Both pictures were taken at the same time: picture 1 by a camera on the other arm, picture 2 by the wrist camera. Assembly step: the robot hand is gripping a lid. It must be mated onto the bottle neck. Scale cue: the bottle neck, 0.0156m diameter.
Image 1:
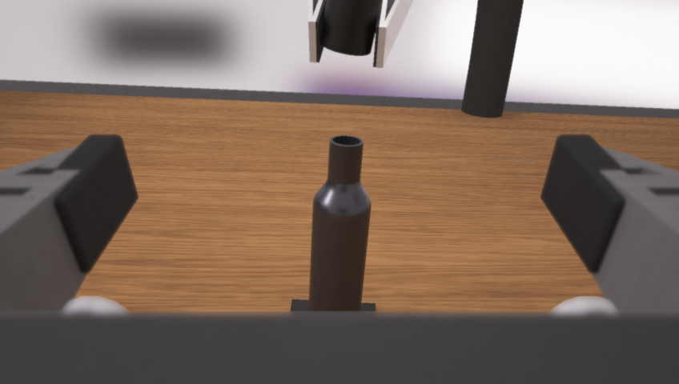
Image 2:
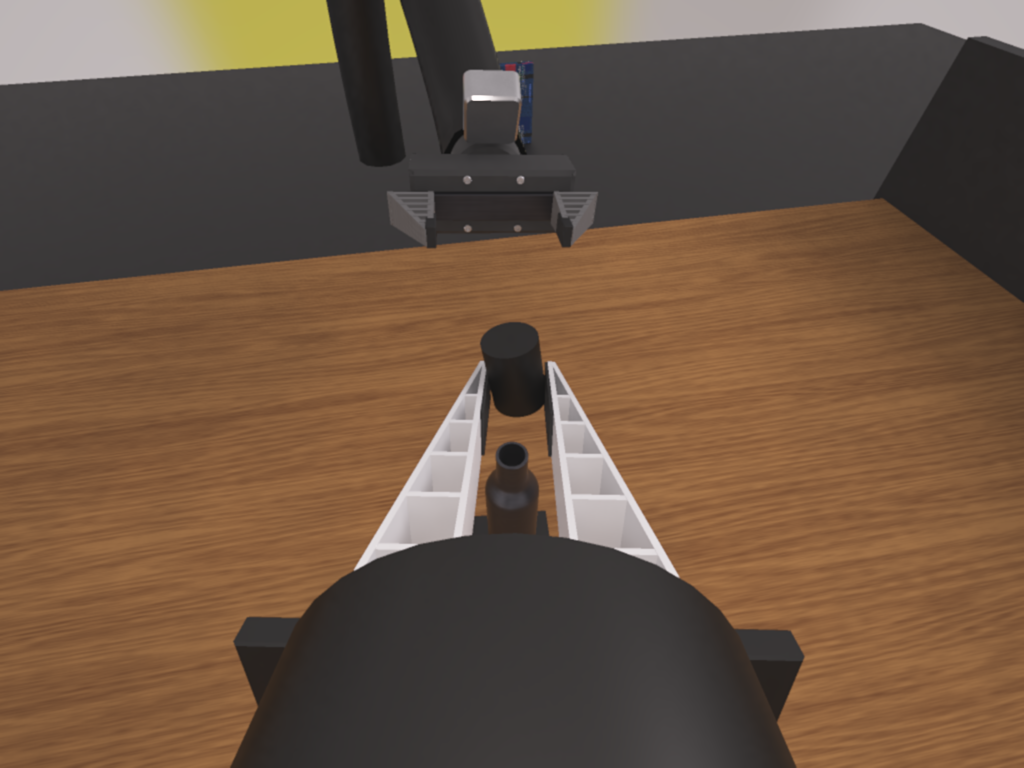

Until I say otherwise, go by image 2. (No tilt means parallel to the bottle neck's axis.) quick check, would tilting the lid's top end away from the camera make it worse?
yes
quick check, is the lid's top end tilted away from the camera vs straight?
yes
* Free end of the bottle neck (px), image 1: (346, 140)
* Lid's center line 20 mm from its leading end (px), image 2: (513, 361)
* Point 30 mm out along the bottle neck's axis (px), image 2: (511, 416)
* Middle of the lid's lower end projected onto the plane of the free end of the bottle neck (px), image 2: (518, 453)
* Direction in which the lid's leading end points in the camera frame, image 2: [0.15, 0.73, 0.66]
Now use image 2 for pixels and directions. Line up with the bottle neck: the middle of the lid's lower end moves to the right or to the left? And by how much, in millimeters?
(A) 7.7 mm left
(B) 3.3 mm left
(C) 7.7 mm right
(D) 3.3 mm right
B
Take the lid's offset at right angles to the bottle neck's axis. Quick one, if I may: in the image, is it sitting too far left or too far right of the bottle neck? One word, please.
right
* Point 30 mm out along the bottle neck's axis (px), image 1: (351, 73)
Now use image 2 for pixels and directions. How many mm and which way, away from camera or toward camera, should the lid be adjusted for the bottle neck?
0.9 mm toward the camera.
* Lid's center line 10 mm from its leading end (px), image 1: (350, 22)
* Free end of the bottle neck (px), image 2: (512, 454)
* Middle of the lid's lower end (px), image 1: (345, 47)
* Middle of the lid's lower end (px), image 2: (519, 398)
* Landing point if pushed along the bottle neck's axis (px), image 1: (339, 140)
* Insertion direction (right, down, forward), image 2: [0.01, 0.66, 0.75]
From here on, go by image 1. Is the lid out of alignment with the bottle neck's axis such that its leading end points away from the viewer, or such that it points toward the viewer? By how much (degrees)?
Away, 7°
